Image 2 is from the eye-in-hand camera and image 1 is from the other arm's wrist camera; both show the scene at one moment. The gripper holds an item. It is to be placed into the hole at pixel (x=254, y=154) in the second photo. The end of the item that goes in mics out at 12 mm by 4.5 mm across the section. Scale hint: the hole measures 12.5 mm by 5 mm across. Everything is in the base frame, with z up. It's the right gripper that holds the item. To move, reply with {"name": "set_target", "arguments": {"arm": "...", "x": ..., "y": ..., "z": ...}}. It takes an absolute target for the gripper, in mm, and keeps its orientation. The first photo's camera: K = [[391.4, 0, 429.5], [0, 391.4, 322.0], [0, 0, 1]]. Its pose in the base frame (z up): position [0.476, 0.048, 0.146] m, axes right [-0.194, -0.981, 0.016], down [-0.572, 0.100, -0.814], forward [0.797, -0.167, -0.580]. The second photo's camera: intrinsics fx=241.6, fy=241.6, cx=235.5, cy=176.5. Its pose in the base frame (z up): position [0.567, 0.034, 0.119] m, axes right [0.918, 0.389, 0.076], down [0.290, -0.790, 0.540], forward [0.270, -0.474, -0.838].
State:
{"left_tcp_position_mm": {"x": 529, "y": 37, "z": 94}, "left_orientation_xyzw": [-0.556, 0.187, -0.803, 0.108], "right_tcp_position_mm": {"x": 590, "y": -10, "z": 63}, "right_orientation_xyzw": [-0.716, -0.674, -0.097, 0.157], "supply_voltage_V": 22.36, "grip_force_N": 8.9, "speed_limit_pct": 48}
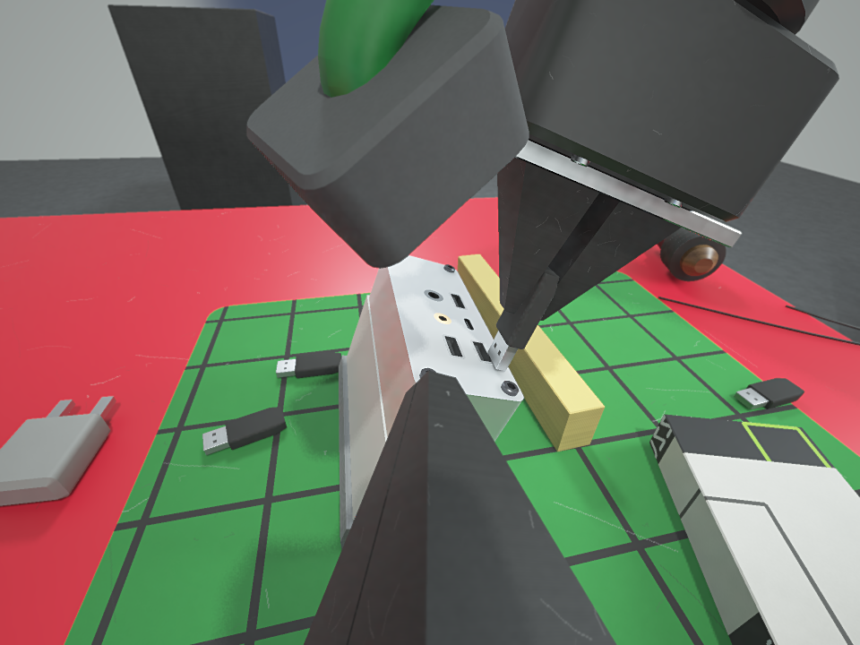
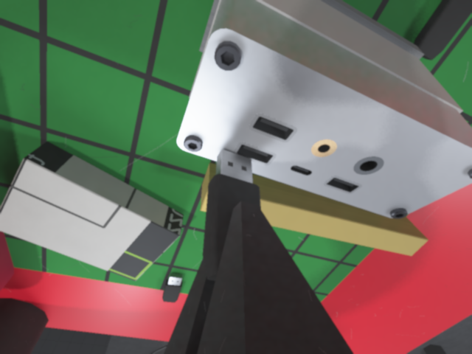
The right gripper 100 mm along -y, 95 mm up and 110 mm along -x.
{"name": "set_target", "arguments": {"arm": "right", "x": 480, "y": -110, "z": 158}}
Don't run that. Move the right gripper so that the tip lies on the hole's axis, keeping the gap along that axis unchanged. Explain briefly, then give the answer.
Now at {"x": 590, "y": -10, "z": 63}
Move by {"x": 6, "y": 4, "z": 1}
x: 590 + 6 = 596
y: -10 + 4 = -6
z: 63 + 1 = 64
Answer: {"name": "set_target", "arguments": {"arm": "right", "x": 596, "y": -6, "z": 64}}
